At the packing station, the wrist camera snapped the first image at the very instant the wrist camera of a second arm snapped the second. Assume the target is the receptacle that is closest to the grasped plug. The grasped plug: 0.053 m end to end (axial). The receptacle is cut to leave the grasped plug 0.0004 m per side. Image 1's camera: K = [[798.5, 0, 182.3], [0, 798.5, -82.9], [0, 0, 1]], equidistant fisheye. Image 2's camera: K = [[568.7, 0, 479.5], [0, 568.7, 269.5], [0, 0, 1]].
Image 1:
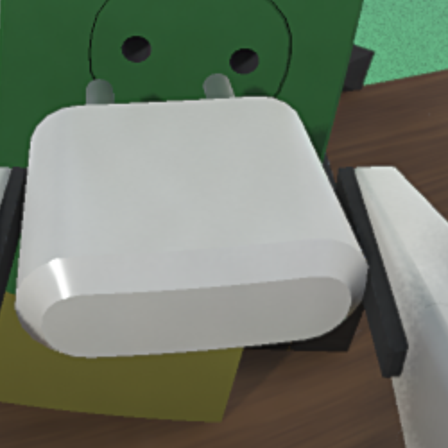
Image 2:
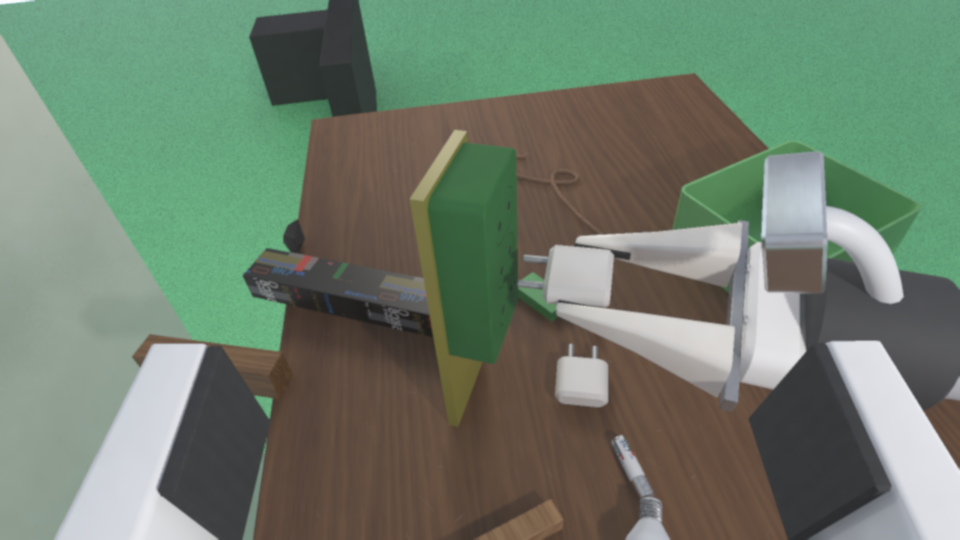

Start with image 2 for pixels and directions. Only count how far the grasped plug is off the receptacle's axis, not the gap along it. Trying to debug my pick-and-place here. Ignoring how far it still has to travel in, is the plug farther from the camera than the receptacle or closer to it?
Closer
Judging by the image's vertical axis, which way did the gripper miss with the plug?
Down
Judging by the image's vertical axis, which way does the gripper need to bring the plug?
Up
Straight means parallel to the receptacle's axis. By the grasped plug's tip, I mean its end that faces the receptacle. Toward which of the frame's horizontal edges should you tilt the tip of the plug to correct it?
Toward the top edge
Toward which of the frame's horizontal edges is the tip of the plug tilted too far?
Toward the bottom edge
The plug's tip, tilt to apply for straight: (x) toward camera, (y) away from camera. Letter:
y
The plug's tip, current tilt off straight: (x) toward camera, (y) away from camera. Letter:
x
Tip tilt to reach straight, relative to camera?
3° away from the camera.
